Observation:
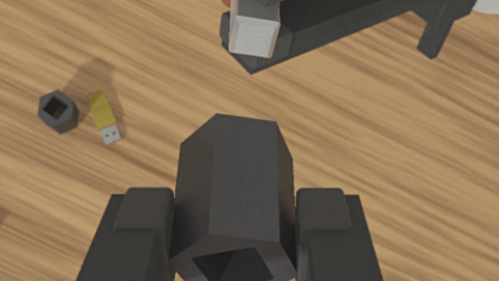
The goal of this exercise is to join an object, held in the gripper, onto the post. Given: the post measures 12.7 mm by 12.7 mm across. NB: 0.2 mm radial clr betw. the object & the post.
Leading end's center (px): [237, 150]
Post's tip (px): [253, 40]
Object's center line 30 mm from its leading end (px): [233, 265]
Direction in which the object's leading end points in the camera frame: [0.02, -0.76, 0.65]
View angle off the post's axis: 36°
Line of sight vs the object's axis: 49°
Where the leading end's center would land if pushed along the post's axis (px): [239, 37]
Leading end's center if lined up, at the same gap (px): [254, 153]
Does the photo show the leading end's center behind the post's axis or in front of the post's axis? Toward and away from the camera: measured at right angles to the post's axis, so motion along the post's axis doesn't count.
In front
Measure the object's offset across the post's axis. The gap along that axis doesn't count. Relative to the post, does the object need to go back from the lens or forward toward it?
Back from the lens, 0.9 mm.
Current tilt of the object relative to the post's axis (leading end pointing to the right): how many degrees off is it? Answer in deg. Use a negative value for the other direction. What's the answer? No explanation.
0
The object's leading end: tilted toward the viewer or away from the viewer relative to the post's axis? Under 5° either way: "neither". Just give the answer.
neither
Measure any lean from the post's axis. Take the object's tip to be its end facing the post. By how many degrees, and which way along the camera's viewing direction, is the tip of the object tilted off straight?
3° toward the camera
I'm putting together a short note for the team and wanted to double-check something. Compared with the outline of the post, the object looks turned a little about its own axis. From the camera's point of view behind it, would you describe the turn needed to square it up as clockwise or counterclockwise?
Clockwise
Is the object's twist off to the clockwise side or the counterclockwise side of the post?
counterclockwise
